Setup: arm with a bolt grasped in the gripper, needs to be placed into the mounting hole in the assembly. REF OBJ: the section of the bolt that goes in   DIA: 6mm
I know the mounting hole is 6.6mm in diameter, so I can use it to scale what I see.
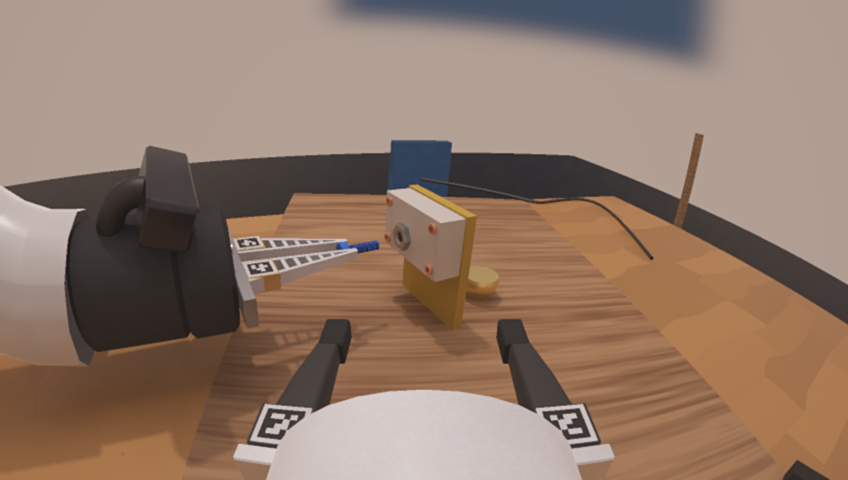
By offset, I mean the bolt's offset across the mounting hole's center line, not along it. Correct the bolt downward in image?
No
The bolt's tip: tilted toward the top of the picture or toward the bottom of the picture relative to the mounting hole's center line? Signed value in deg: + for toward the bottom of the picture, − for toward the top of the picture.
-0.7
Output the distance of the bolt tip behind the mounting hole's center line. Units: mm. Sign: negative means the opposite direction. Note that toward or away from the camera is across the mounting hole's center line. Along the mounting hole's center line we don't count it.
+1
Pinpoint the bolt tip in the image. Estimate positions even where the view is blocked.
(377, 244)
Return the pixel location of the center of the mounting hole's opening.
(398, 237)
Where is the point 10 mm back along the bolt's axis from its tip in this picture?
(362, 247)
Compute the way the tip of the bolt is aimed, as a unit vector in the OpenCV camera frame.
[0.82, -0.16, 0.54]
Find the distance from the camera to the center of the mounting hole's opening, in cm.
25.6 cm
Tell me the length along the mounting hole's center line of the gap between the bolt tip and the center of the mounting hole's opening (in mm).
15
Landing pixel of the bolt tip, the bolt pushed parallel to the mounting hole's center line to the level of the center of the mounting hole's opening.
(398, 241)
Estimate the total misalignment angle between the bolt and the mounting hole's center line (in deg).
1.5
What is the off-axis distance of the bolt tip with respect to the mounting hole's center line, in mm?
3
